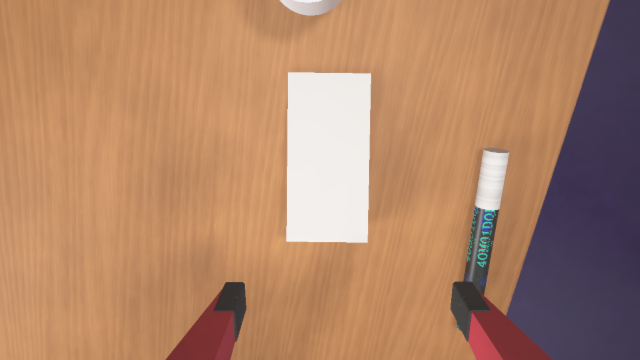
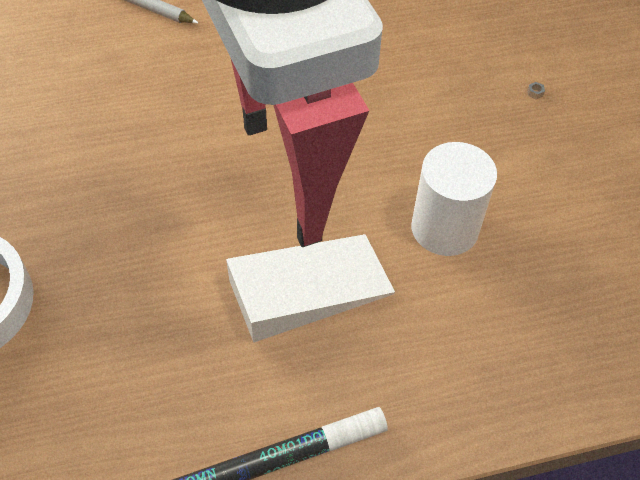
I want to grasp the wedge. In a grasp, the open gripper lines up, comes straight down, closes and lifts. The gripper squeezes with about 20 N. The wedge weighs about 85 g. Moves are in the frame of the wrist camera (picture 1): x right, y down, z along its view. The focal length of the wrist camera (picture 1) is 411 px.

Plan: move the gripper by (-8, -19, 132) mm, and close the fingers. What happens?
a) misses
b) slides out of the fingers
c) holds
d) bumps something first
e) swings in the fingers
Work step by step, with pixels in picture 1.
Open fingertips: (268, 216) and (379, 216)
Their height above the table: 10 mm
Way in: clear.
The fingers overlap it by 18 mm from their tips.
Width at the pads: 53 mm
Once gripped, the pads press on it head-on.
Weight: about 85 g
Center of mass: (327, 177), 28 mm horizontally from the middle of where it's gripped
The pads can hold that.
Answer: c
